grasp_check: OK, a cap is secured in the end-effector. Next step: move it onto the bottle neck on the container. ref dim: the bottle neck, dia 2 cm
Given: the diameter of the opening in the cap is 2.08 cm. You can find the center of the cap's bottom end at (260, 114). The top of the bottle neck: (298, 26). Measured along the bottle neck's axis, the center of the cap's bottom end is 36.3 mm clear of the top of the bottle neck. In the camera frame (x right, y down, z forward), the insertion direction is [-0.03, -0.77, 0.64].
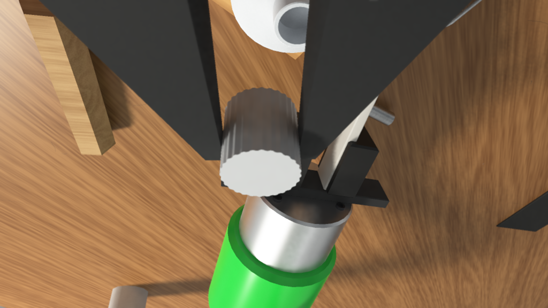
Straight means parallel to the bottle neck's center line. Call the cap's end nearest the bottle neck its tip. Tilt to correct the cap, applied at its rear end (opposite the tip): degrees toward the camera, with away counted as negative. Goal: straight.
1.9°
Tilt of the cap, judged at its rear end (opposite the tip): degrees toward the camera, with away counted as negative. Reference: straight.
-1.9°
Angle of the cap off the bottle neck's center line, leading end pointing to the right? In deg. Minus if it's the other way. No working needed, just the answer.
+0.7
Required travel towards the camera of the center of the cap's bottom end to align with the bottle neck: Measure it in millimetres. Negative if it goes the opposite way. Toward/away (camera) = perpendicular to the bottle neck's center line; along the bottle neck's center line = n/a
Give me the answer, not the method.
+11.2
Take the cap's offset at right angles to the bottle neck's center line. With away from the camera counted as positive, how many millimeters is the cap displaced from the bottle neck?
11.2 mm
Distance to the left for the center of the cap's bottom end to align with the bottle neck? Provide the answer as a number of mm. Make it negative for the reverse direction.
-16.4
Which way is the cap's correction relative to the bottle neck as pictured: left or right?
Right
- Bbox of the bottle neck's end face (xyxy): [274, 3, 323, 47]
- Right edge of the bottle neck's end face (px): (323, 24)
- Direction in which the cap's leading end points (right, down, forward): [-0.02, -0.79, 0.61]
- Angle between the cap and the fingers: 85.8 deg
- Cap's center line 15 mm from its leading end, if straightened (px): (261, 146)
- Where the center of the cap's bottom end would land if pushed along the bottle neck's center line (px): (260, 53)
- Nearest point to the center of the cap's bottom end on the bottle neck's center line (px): (306, 86)
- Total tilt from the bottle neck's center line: 2.1 deg
